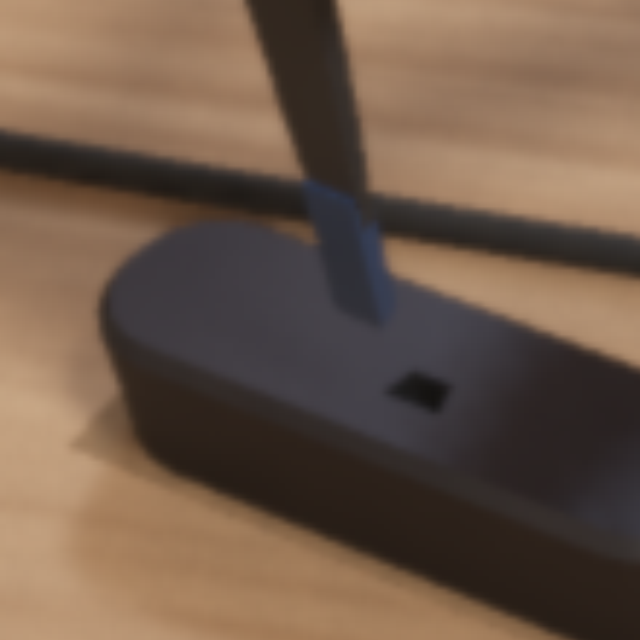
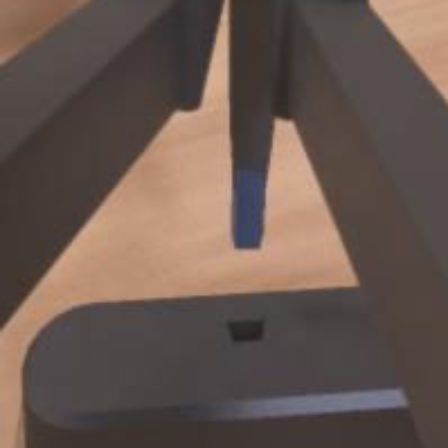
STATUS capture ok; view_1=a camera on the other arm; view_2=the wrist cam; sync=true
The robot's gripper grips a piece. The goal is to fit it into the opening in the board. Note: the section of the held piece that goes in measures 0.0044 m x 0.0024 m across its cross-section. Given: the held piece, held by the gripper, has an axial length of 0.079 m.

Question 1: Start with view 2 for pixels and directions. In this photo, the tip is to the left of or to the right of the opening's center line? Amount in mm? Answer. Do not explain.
0 mm
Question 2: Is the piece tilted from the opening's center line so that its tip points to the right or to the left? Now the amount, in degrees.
Left, 1°
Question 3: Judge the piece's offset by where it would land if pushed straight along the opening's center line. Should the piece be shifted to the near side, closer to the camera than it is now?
Yes
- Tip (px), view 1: (369, 310)
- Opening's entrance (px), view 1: (421, 390)
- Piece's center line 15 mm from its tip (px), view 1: (327, 146)
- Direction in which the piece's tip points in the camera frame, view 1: [0.09, 0.65, 0.76]
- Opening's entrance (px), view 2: (246, 330)
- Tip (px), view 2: (247, 241)
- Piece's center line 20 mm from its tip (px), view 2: (252, 110)
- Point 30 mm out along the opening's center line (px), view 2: (251, 136)
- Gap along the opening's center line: 11 mm
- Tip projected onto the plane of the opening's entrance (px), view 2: (245, 308)
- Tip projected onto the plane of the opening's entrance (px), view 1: (395, 418)
